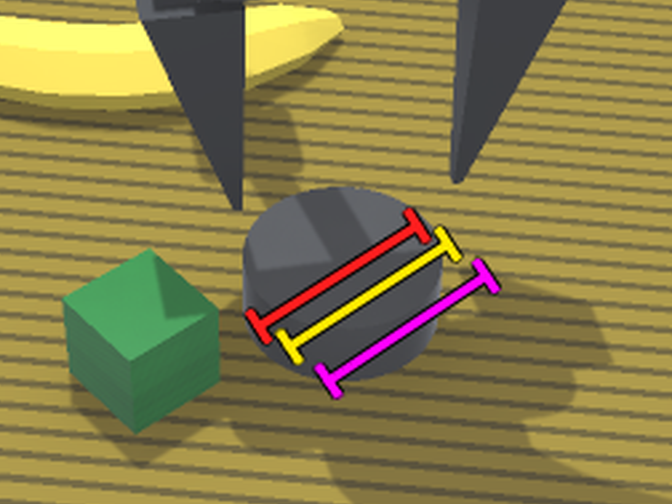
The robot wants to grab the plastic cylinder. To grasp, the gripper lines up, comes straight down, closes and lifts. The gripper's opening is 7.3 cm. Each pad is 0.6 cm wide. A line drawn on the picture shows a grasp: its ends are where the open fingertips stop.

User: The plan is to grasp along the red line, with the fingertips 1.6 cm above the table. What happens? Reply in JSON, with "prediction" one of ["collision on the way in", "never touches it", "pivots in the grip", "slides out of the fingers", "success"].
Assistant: {"prediction": "success"}
